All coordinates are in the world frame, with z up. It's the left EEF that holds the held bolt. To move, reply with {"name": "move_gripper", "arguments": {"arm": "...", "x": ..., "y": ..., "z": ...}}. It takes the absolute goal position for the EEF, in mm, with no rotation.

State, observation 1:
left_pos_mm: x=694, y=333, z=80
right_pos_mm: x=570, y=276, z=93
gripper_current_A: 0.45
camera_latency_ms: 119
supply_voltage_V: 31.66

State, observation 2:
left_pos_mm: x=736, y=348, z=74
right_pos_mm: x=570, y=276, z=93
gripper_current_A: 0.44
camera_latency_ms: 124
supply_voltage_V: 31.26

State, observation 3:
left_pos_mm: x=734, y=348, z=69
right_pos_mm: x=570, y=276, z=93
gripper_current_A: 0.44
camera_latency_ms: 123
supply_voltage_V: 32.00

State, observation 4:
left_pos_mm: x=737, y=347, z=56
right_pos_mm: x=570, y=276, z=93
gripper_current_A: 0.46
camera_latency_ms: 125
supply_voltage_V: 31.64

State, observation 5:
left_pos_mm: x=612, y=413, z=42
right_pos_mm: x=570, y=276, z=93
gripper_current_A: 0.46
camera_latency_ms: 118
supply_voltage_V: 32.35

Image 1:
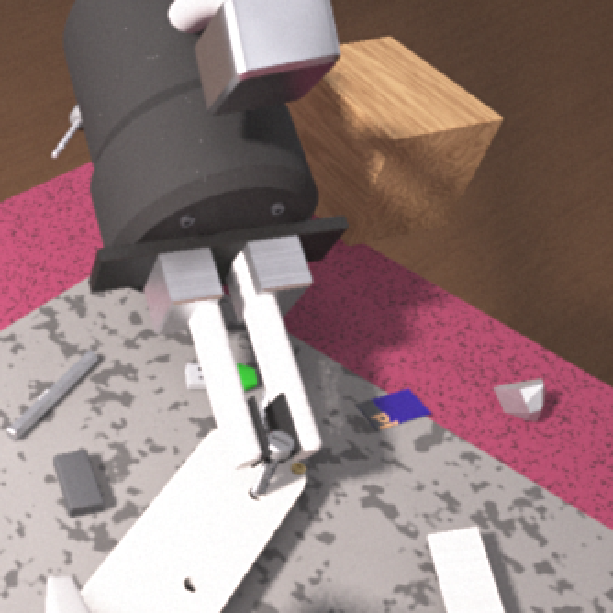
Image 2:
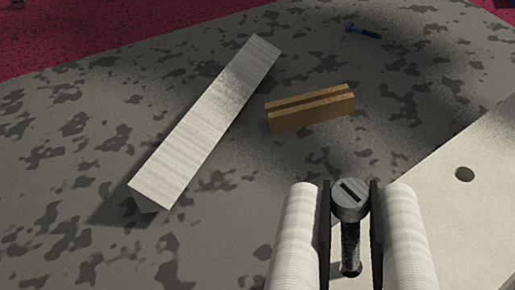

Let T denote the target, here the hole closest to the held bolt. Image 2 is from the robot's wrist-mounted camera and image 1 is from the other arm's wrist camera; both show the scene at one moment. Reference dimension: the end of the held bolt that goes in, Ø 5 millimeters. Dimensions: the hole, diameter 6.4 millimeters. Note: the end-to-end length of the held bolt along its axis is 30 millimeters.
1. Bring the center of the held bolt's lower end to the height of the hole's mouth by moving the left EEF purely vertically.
{"name": "move_gripper", "arguments": {"arm": "left", "x": 612, "y": 413, "z": 40}}
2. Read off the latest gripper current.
0.46 A
